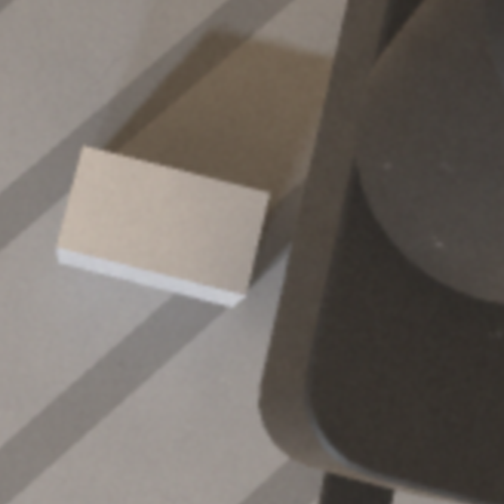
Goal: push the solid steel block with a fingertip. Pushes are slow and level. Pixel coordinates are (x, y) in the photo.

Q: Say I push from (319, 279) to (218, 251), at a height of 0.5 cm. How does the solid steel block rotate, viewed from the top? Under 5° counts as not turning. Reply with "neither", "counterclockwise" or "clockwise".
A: neither

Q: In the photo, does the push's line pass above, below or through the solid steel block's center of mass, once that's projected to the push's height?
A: Through it

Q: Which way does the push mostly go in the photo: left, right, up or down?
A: left
